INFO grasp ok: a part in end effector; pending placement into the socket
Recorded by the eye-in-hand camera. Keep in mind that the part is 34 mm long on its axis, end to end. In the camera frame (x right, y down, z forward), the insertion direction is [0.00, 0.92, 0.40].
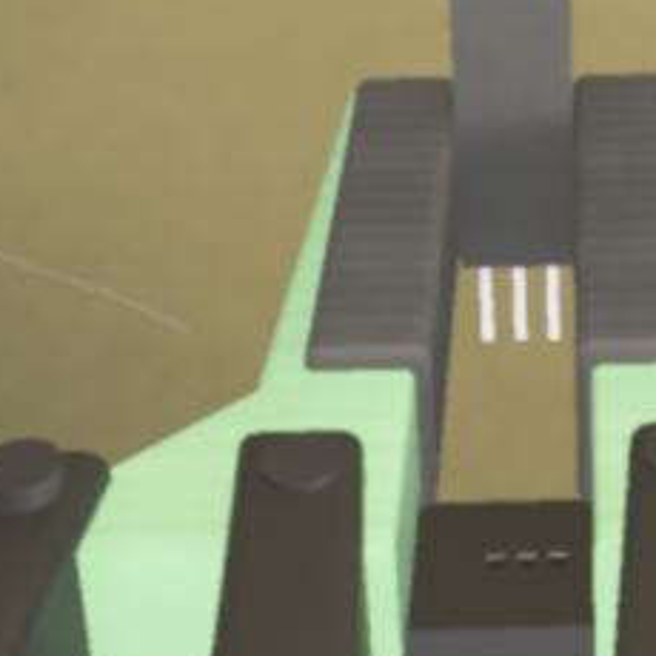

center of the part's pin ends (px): (520, 337)
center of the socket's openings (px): (526, 561)
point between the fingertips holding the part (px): (517, 143)
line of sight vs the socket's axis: 49°
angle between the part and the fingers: 90°
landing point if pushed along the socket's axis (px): (527, 559)
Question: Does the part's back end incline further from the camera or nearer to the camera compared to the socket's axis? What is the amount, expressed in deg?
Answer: 0°
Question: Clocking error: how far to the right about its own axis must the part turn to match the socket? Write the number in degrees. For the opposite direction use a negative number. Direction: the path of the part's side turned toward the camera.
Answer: 0
